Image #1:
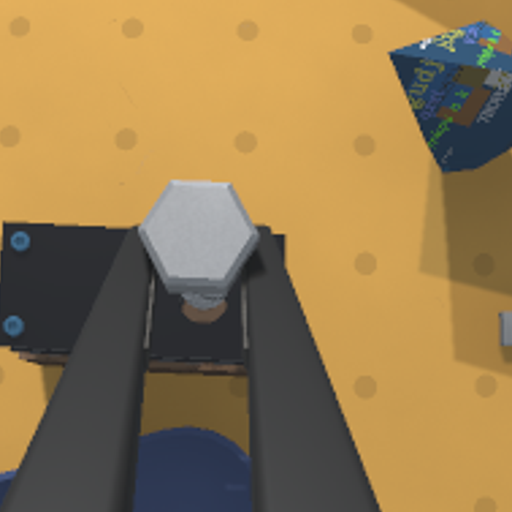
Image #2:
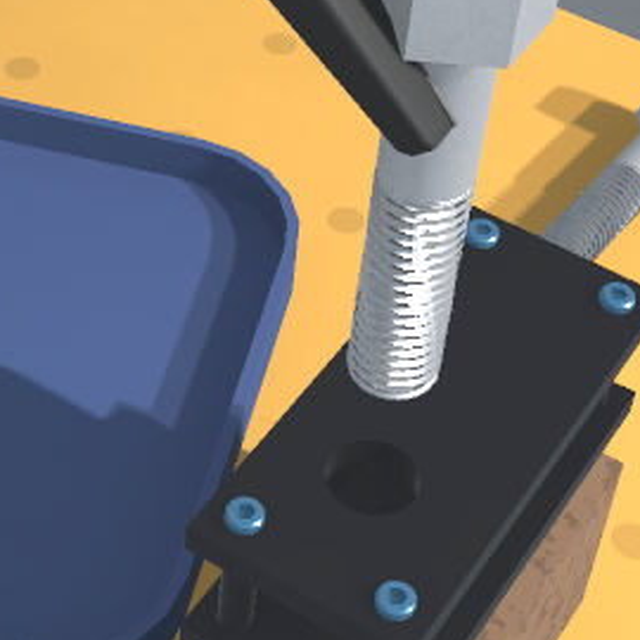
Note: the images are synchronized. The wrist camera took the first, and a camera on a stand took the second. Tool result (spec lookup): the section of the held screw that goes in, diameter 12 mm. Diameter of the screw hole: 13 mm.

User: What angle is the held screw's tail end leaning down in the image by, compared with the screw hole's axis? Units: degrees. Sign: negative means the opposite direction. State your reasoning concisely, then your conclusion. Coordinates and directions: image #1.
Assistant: Tip at (204, 285)
50 mm back along its center line: (200, 250)
If it were straight, that would be at (200, 251)
The difference has a component of 1.3 px up in the image
At about 5.1 px/mm, that's 1.3 / 5.1 = 0.3 mm
Its tail end leans asin(0.3 / 50) = 0° that way
Answer: 0
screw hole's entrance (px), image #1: (203, 298)
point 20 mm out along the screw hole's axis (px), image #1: (201, 289)
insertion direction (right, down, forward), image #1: [0.00, 0.28, 0.96]
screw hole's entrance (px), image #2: (372, 477)
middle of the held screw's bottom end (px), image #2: (392, 367)
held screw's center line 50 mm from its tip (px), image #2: (444, 62)
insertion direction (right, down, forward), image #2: [-0.06, 0.73, 0.68]
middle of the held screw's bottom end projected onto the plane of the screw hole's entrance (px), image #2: (373, 481)
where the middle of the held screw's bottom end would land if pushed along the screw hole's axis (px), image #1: (205, 297)
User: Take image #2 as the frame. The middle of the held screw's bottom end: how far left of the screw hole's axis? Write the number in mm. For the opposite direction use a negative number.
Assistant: -0.2
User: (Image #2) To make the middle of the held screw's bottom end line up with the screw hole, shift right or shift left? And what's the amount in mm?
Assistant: left, 0.2 mm
